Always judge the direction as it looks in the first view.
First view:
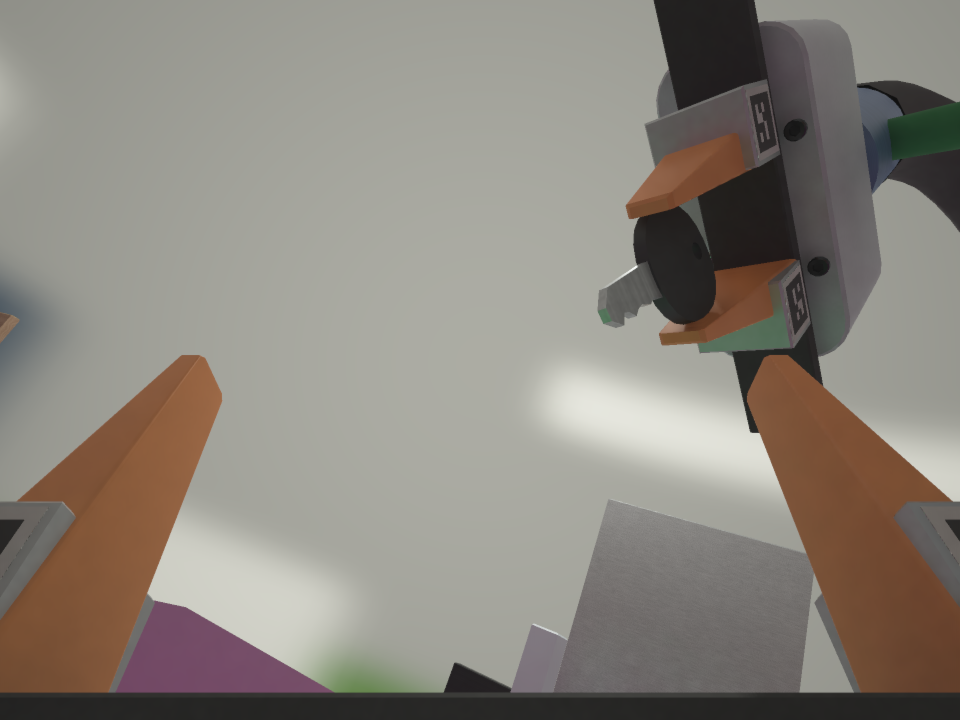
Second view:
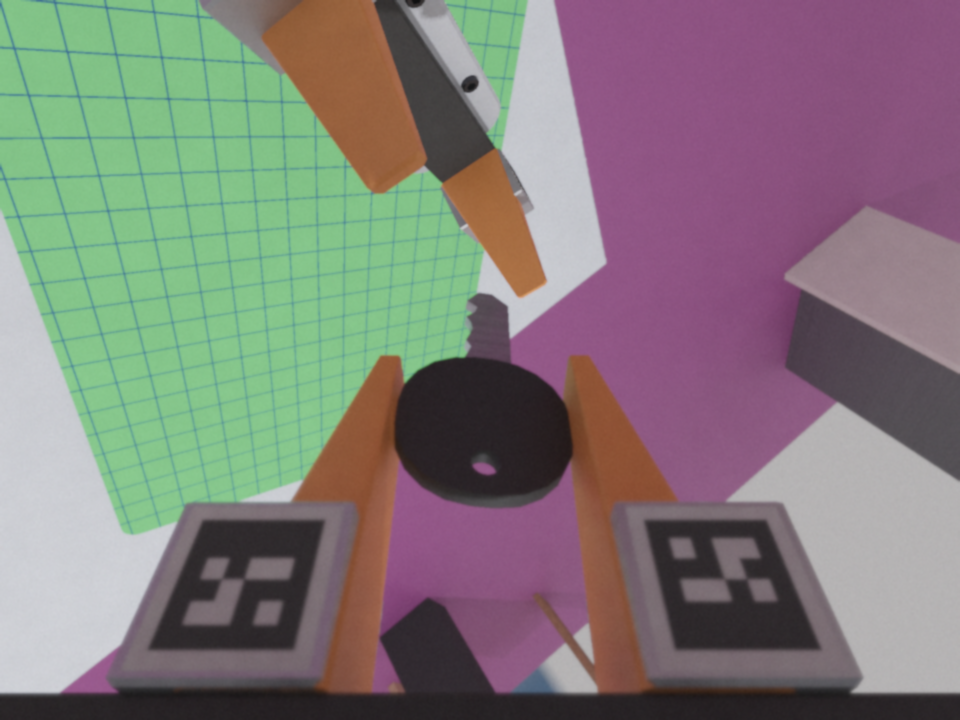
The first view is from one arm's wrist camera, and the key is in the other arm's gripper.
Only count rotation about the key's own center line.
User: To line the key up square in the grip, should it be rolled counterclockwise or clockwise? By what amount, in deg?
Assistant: clockwise, 10 deg
